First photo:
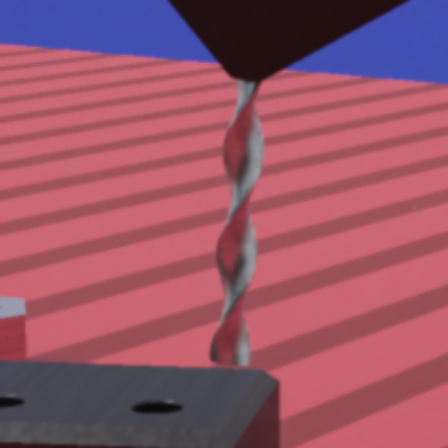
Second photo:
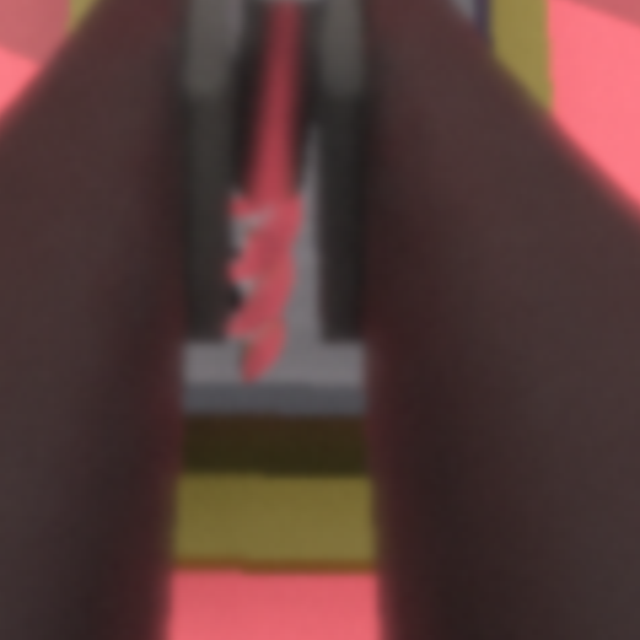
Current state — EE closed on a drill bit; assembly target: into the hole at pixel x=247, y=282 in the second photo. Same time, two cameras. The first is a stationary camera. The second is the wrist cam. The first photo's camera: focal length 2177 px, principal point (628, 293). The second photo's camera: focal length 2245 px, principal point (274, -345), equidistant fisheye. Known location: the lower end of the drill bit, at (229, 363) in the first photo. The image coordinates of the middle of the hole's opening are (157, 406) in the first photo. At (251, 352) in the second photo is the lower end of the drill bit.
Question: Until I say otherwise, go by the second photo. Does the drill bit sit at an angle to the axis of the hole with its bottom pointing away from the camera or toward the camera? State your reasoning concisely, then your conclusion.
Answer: If it were straight, the drill bit would be seen about 22° from end-on
It's seen about 18° from end-on
Its tail end leans 22 - 18 = 4° toward the camera, so its bottom points away from the camera
Final answer: Away
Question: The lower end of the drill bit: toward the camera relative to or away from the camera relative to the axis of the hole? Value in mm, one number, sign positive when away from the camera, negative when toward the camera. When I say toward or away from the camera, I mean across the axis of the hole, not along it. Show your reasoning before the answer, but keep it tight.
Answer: The second photo: bottom at (251, 352), hole at (247, 282)
The first photo: bottom at (229, 363), hole at (157, 406)
Let g be the gap along the axis, d the offset away from the second photo's camera, and s the offset to the right in the second photo
s ≈ 0.3 mm
In the second photo it looks -4.2 mm out along the axis: 0.4 g + 0.92 d = -4.2
In the first photo it looks 3.8 mm out along the axis: 0.96 g + 0.06 d + 0.26 s = 3.8
Solving: g = 4.3 mm, d = -6.4 mm
Final answer: -6.4
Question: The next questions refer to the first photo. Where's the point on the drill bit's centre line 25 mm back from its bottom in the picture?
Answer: (247, 86)
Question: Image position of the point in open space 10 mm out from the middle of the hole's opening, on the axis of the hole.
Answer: (155, 298)
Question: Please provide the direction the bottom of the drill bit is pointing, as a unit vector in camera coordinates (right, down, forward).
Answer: [-0.10, 0.98, 0.19]
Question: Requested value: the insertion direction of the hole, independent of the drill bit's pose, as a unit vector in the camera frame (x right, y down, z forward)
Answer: [-0.03, 0.98, 0.21]
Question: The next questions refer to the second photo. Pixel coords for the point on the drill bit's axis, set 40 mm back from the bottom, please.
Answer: (278, 68)
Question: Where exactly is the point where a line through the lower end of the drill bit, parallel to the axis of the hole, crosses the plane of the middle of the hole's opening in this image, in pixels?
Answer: (251, 378)
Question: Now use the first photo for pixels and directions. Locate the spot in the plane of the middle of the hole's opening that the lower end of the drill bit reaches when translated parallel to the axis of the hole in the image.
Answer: (229, 408)
